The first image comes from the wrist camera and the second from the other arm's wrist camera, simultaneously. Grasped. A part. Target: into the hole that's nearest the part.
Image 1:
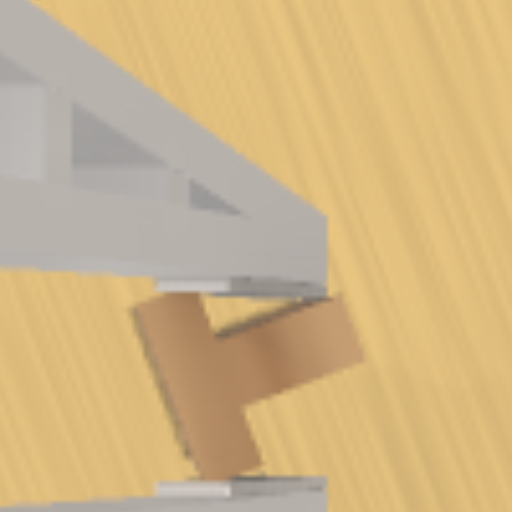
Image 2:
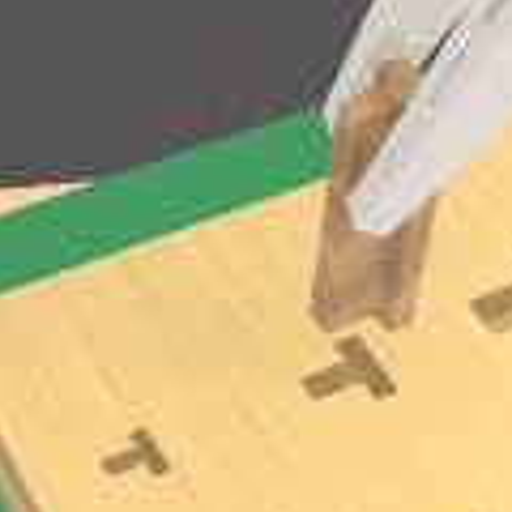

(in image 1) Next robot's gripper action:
It's lined up and straight, so guide it straight in.
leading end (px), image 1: (239, 356)
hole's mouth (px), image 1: (232, 355)
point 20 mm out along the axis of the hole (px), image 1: (243, 358)
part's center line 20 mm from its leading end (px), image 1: (251, 359)
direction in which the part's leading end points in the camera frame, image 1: [-0.12, -0.02, 0.99]
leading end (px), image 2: (353, 310)
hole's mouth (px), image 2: (342, 374)
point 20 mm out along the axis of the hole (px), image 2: (359, 273)
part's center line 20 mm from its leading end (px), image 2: (371, 199)
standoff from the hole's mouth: 13.2 mm
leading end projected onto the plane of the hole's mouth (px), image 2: (342, 375)
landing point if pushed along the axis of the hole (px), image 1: (232, 354)
